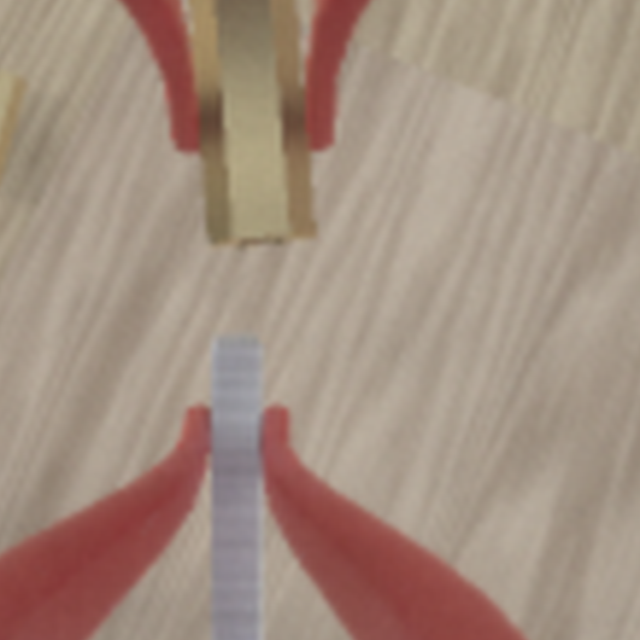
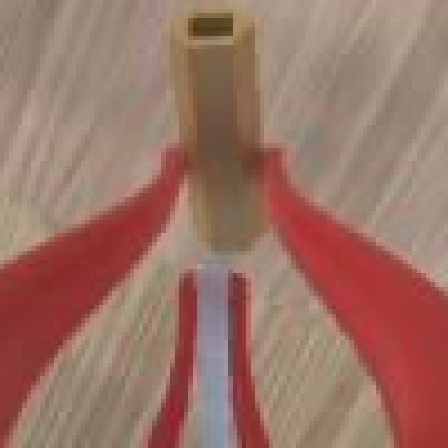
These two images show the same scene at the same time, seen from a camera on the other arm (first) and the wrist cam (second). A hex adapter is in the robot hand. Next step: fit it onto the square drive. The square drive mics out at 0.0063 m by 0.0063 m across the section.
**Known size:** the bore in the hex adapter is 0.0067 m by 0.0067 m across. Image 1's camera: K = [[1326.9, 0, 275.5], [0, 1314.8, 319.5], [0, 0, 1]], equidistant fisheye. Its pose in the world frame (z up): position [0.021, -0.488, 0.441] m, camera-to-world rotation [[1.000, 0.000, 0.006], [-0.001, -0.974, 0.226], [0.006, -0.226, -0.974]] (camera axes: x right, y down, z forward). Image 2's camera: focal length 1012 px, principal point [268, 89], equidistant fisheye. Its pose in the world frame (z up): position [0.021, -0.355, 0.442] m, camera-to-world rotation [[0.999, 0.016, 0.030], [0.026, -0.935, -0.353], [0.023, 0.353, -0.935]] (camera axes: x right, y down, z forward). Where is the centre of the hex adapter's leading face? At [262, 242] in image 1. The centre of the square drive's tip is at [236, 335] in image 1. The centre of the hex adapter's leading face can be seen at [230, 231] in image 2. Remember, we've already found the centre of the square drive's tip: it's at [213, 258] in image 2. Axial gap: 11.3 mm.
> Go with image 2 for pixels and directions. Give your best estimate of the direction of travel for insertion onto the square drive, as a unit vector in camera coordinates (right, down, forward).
[-0.03, 0.85, 0.52]

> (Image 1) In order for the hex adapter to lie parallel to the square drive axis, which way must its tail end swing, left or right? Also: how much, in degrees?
5 deg right

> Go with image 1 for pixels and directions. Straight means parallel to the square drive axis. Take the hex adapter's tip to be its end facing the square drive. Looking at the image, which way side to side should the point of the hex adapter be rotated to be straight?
Left

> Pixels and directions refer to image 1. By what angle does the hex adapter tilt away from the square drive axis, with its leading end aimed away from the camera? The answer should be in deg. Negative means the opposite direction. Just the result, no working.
2

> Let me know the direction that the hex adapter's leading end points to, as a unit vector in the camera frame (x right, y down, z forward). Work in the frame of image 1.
[0.08, 1.00, 0.00]

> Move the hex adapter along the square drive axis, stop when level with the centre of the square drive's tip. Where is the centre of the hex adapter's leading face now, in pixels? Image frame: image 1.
[262, 334]

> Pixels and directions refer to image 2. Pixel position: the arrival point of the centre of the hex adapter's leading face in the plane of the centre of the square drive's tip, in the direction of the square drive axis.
[230, 278]

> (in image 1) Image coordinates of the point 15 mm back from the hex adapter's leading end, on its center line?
[252, 123]

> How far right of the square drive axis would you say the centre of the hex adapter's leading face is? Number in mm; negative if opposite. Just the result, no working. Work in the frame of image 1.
3.2

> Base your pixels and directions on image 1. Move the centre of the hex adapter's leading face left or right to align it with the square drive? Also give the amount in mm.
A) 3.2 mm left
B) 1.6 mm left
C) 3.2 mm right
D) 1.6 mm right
A

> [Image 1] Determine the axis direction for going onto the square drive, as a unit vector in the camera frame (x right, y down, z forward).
[0.00, 1.00, -0.04]

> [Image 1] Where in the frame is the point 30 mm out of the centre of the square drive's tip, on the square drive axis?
[237, 103]

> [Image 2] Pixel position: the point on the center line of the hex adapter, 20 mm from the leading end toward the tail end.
[221, 141]

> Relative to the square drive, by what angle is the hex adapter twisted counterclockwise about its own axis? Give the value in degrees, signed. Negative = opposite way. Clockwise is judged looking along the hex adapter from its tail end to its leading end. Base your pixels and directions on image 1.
0

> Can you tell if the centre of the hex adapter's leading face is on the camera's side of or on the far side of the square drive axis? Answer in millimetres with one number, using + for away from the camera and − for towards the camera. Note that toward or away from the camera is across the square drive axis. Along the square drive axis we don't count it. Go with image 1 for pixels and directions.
-5.6

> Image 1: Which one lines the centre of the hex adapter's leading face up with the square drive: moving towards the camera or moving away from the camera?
away

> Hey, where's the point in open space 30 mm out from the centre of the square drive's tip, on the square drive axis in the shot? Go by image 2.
[212, 126]
